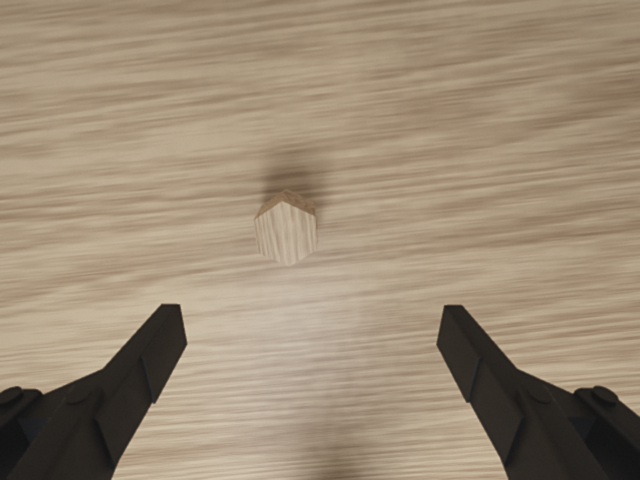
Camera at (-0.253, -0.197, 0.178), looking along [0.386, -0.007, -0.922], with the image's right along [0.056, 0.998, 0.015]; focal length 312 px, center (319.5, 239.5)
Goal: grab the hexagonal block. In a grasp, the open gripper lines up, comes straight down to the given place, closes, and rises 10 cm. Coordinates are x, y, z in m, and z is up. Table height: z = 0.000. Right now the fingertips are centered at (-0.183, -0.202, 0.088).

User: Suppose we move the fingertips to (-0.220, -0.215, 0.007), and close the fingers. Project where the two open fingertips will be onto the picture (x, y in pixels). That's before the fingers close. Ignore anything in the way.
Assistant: (202, 176) and (367, 178)

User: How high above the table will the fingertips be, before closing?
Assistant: 0.007 m

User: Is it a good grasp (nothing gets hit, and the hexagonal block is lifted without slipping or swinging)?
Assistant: No
